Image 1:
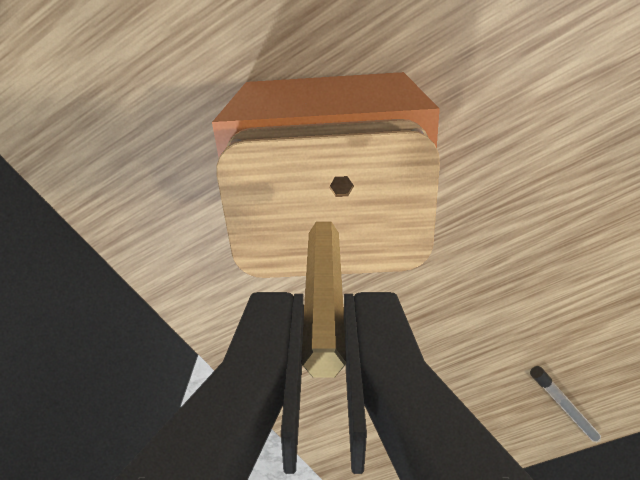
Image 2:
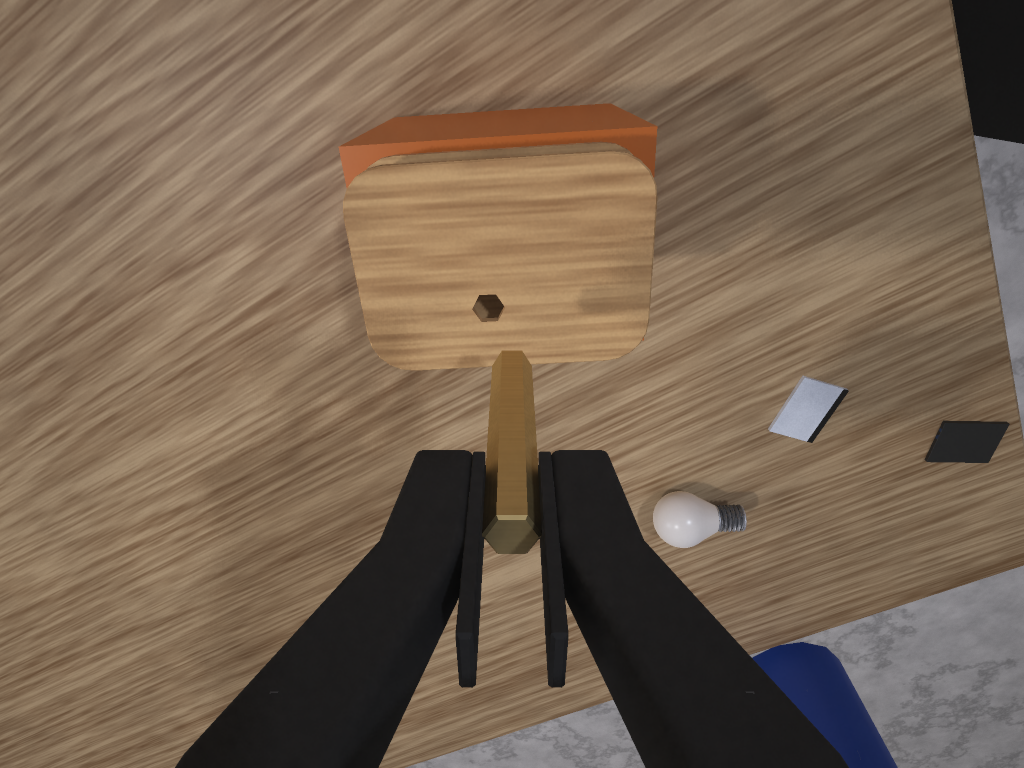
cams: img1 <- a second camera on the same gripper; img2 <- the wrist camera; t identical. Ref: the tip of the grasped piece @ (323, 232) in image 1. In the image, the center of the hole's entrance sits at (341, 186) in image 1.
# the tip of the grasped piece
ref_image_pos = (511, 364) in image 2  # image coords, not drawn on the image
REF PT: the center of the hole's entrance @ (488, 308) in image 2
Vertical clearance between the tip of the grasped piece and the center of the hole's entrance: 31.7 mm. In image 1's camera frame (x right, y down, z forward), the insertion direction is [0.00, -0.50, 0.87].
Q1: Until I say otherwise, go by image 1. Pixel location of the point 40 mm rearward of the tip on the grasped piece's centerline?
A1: (323, 328)
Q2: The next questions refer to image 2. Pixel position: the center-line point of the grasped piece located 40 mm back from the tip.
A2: (511, 489)
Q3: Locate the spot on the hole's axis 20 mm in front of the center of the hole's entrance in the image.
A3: (485, 341)
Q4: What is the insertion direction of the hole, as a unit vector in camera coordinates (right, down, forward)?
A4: [0.00, -0.50, 0.87]
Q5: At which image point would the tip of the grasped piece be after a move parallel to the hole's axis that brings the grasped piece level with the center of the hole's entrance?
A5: (511, 307)
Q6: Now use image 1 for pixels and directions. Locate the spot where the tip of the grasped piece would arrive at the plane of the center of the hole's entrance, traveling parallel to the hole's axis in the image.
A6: (323, 187)
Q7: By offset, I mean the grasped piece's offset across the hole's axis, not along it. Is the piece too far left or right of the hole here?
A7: left
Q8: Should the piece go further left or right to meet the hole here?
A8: right
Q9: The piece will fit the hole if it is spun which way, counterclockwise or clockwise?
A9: counterclockwise
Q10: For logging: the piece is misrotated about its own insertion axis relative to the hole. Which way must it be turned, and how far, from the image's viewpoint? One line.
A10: counterclockwise 3 degrees
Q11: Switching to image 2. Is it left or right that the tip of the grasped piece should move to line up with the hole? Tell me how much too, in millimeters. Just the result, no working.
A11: Left, 6 mm
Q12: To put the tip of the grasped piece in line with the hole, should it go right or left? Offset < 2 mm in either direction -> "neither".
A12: Left
